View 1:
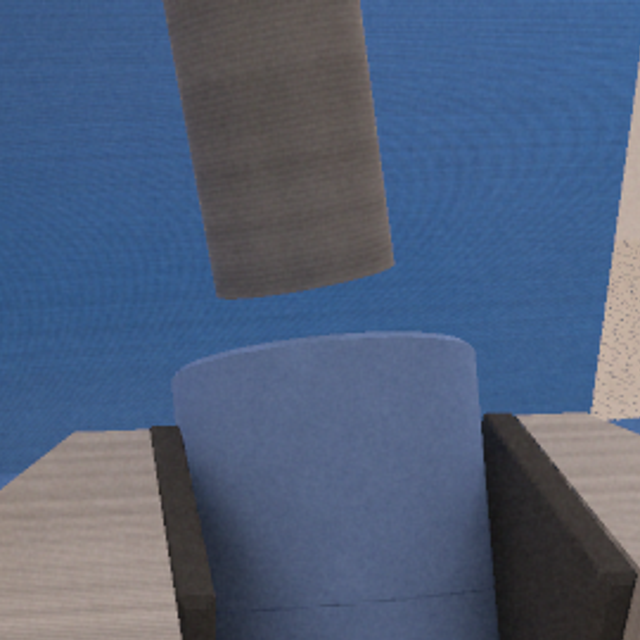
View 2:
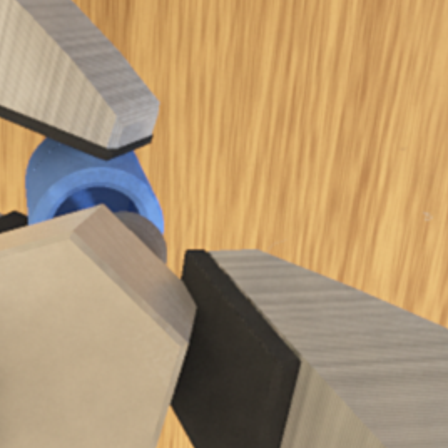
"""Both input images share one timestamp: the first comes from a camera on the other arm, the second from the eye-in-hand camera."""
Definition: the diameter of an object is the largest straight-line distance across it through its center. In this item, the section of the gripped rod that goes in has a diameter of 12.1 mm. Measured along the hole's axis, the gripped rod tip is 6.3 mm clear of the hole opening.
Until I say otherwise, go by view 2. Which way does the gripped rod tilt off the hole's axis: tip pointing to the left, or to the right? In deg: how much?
11 degrees right
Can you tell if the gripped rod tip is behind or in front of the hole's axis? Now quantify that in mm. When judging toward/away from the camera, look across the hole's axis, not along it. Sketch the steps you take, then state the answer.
View 2: tip at [123, 255], hole at [96, 233]
View 1: tip at [304, 279], hole at [320, 363]
Let g be the gap along the axis, d the offset away from view 2's camera, and s the offset to the right in view 2
s ≈ 2.7 mm
In view 2 it looks 4.0 mm out along the axis: 0.39 g + 0.92 d - 0.03 s = 4.0
In view 1 it looks 5.7 mm out along the axis: 0.99 g - 0.11 d - 0.12 s = 5.7
Solving: g = 6.3 mm, d = 1.8 mm
So: 1.8 mm behind
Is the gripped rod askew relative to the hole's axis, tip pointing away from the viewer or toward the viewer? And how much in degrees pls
17 degrees away
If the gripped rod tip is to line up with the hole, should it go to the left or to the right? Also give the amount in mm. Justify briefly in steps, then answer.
Tip at [123, 255], hole at [96, 233]
Gap along the axis ≈ 6.3 mm
Pushed straight in, it lands at [117, 237]
Its miss has a component of 18.8 px to the right
Scale that way ≈ 6.95 px/mm
Offset = 18.8 / 6.95 = 2.7 mm
So: 2.7 mm left
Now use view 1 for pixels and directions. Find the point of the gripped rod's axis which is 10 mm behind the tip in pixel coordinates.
[280, 123]
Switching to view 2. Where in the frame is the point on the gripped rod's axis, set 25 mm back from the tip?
[93, 297]
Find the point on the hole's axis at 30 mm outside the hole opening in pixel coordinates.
[124, 332]
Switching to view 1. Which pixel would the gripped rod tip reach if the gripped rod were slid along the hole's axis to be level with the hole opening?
[312, 372]
